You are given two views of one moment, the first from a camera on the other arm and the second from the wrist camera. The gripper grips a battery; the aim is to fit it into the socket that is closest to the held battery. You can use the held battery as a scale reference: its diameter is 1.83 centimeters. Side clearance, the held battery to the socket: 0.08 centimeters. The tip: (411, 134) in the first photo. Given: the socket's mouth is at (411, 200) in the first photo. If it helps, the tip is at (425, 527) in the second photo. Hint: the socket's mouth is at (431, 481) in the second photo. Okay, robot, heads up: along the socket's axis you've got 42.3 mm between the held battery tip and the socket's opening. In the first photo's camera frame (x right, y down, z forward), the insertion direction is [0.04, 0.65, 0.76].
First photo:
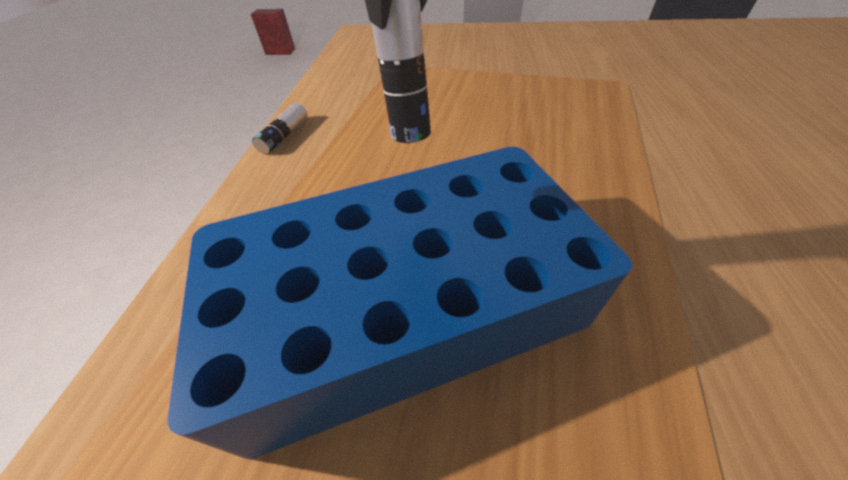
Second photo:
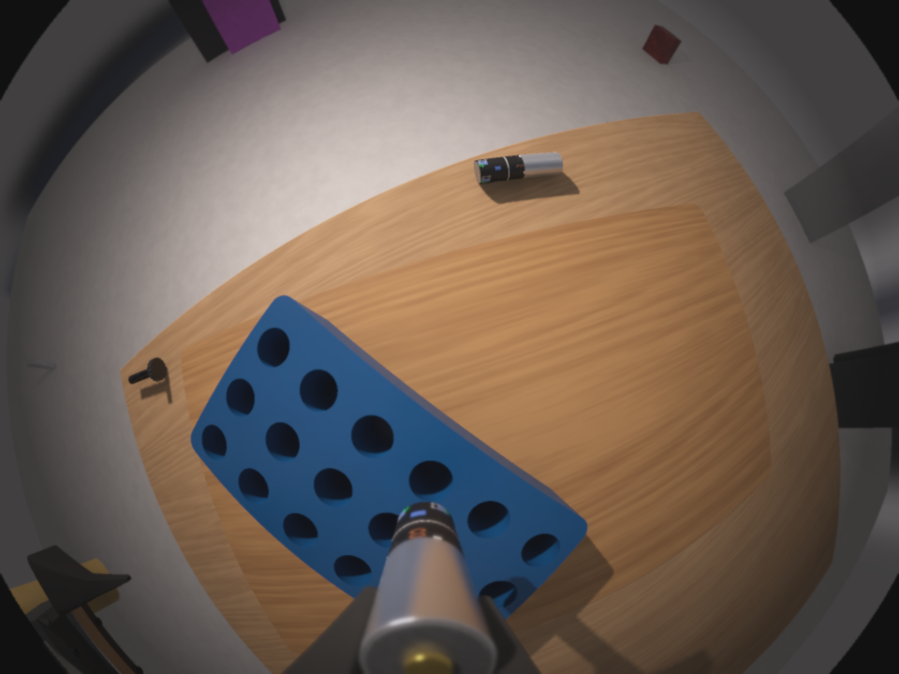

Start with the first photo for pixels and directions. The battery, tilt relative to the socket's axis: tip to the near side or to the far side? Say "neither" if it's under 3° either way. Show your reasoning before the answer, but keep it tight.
Tip at (411, 134)
30 mm back along its center line: (402, 62)
If it were straight, that would be at (405, 65)
The difference has a component of 3.7 px to the far side
At about 1.05 px/mm, that's 3.7 / 1.05 = 3.5 mm
Its back end leans asin(3.5 / 30) = 7° that way, so its tip points to the near side
Answer: Near side
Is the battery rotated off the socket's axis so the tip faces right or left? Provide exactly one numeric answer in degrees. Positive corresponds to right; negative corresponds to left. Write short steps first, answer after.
Tip at (411, 134)
30 mm back along its center line: (402, 62)
If it were straight, that would be at (405, 65)
The difference has a component of 3.6 px left
At about 2.55 px/mm, that's 3.6 / 2.55 = 1.4 mm
Its back end leans asin(1.4 / 30) = 3° that way, so its tip points right
Answer: 3
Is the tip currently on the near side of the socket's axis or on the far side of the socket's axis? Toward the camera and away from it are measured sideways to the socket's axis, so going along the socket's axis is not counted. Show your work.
The first photo: tip at (411, 134), socket at (411, 200)
The second photo: tip at (425, 527), socket at (431, 481)
Let g be the gap along the axis, d the offset away from the first photo's camera, and s the offset to the right in the first photo
s ≈ 2.8 mm
In the first photo it looks 30.0 mm out along the axis: 0.74 g + 0.67 d - 0.01 s = 30.0
In the second photo it looks 15.6 mm out along the axis: 0.29 g - 0.7 d + 0.65 s = 15.6
Solving: g = 42.5 mm, d = -2.1 mm
Answer: Near side
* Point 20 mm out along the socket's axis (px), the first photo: (408, 171)
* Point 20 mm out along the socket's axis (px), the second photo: (428, 496)
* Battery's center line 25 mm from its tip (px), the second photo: (426, 558)
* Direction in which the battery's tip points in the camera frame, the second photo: [-0.07, 0.27, 0.96]
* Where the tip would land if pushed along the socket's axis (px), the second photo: (431, 488)
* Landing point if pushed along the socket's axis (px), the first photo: (416, 202)
